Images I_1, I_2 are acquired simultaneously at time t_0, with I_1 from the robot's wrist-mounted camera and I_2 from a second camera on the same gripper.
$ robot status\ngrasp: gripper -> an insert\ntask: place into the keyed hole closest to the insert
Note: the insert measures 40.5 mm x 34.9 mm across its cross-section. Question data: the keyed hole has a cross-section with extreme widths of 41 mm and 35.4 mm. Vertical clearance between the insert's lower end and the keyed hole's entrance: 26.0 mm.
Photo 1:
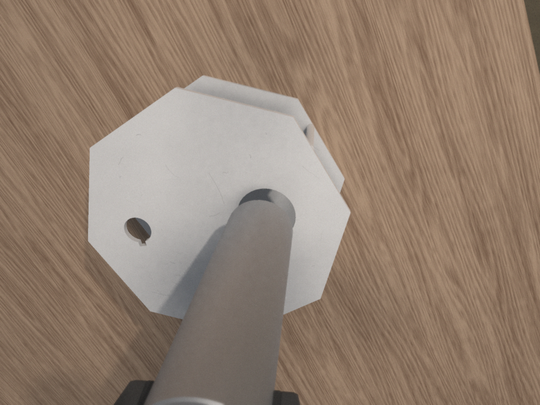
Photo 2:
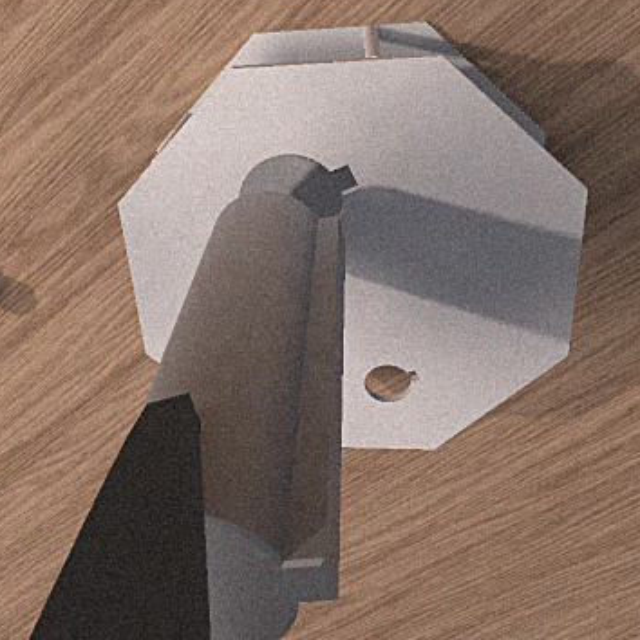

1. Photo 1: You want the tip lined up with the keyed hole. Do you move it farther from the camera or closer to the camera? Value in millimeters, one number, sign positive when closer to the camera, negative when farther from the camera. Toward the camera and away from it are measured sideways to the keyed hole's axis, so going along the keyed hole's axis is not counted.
-4.7

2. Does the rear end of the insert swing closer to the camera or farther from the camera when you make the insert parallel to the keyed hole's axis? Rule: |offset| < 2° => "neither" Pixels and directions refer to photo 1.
neither

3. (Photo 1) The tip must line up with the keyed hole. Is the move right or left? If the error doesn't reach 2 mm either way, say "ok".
ok

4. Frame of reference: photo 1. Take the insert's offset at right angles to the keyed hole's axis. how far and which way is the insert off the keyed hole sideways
1.2 mm left

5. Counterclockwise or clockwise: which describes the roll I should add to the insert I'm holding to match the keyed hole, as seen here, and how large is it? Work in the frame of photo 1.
Counterclockwise, 12°.

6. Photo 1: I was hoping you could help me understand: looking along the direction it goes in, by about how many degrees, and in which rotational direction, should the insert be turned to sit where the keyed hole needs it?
12° counterclockwise
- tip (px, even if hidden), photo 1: [260, 229]
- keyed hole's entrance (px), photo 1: [266, 215]
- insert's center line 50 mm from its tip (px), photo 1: [244, 286]
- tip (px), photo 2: [268, 241]
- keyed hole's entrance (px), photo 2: [290, 202]
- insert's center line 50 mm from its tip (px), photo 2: [246, 337]
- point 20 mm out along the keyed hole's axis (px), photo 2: [285, 229]
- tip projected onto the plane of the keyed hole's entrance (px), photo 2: [276, 206]
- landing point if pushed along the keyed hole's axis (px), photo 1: [265, 208]

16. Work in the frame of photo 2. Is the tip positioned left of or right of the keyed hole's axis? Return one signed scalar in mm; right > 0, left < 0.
-4.3
